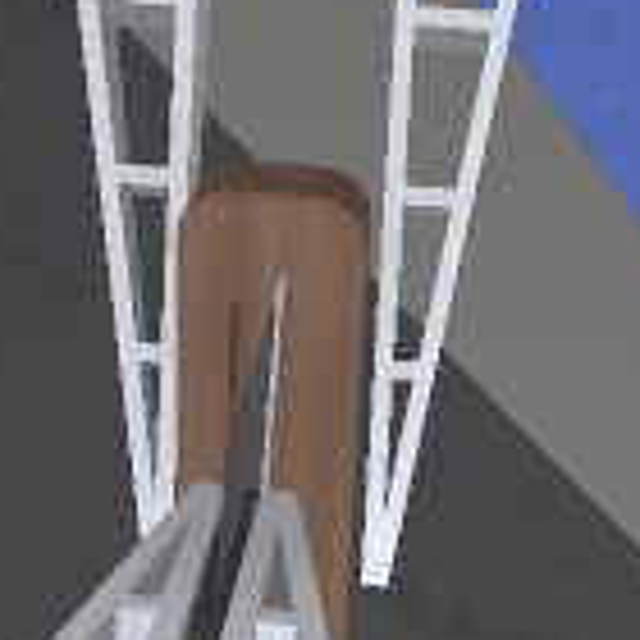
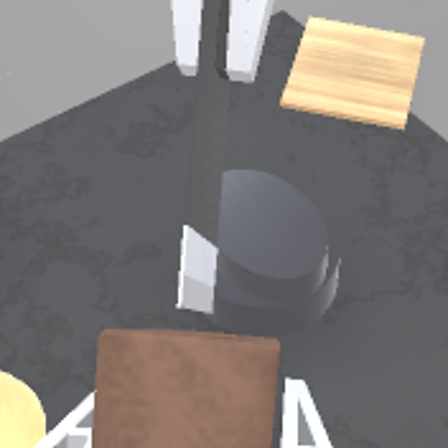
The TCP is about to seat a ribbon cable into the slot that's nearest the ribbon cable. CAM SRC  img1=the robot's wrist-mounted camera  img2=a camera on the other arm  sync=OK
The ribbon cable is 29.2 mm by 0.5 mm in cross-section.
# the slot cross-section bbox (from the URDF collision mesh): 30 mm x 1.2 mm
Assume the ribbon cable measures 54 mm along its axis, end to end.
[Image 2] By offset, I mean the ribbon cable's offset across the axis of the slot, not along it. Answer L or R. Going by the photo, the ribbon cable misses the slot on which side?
L

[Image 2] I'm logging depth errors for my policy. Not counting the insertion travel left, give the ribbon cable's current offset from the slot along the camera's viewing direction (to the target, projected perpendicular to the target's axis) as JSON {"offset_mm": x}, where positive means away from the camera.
{"offset_mm": -5.4}

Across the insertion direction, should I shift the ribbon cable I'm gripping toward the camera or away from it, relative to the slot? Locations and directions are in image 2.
I should shift it away from the camera.

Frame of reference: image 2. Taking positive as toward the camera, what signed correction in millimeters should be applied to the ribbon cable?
-5.4 mm
